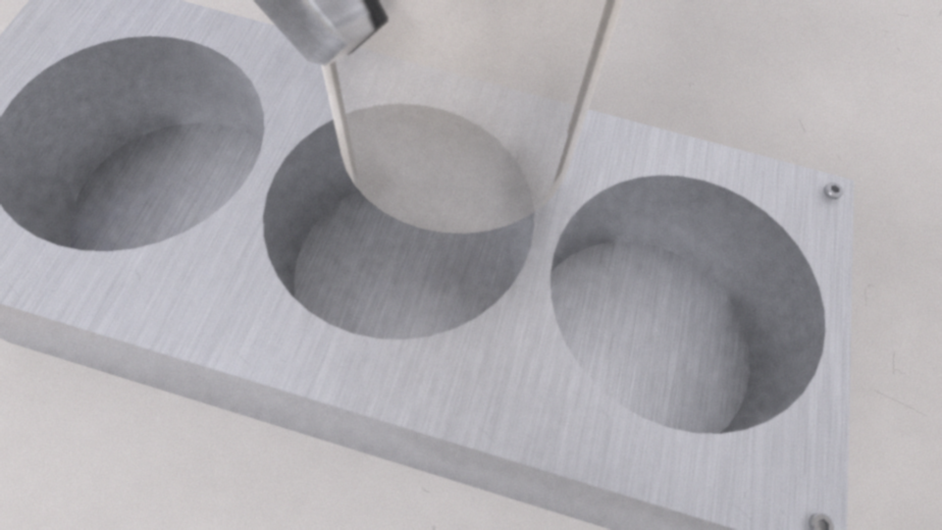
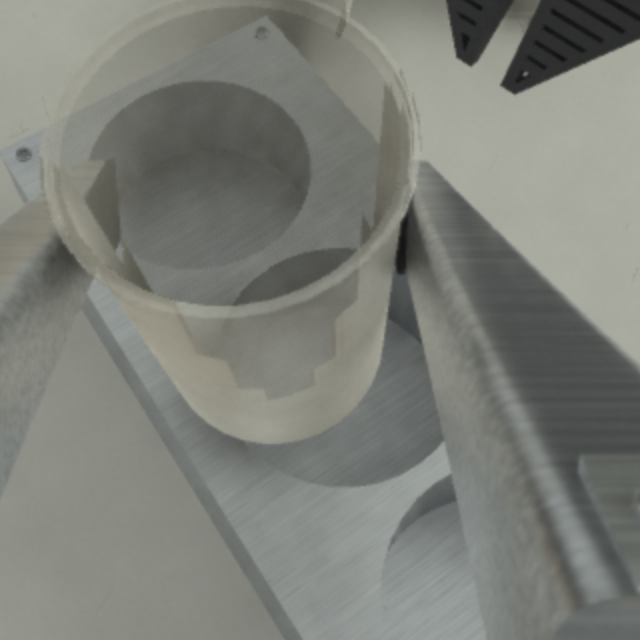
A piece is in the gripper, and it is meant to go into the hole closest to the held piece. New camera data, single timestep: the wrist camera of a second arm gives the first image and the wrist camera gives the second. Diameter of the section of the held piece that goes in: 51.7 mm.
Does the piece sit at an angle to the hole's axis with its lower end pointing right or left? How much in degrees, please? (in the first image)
0 degrees

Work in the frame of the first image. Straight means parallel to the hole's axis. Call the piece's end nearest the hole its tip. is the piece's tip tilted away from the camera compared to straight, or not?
no

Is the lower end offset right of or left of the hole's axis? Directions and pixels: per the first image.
Right

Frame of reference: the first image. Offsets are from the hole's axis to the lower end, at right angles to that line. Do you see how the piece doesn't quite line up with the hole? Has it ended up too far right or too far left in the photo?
It's ended up too far right.

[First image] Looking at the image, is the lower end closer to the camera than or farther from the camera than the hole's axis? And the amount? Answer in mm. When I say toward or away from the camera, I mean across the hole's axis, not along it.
10 mm farther
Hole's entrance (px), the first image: (400, 210)
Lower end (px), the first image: (457, 136)
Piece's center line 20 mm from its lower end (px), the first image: (460, 66)
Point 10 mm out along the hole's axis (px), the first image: (398, 188)
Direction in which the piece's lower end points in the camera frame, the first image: [-0.05, 0.50, 0.86]
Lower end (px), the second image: (274, 334)
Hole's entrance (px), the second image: (341, 359)
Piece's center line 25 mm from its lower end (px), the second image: (266, 297)
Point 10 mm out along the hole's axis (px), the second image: (342, 344)
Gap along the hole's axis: 16 mm
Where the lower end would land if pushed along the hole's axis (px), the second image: (276, 359)
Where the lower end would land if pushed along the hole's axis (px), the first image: (454, 175)

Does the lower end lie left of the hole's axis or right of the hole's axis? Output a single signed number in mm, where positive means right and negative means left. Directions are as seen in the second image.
-17

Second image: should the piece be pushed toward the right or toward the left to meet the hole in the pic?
toward the right
